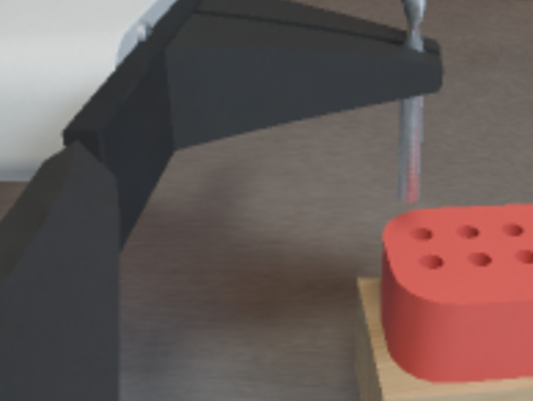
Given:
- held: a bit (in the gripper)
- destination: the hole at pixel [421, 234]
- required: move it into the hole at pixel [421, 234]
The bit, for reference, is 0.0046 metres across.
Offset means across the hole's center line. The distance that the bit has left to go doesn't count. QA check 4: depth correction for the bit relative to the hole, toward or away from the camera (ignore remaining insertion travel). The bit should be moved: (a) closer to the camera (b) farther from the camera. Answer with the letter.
a
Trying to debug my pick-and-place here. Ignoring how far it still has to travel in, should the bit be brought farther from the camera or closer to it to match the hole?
Closer
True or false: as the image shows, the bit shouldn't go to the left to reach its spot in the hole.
True
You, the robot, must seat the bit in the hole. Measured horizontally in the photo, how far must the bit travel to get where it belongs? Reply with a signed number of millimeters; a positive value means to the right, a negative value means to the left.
+3.4 mm
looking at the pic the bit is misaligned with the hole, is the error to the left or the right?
to the left
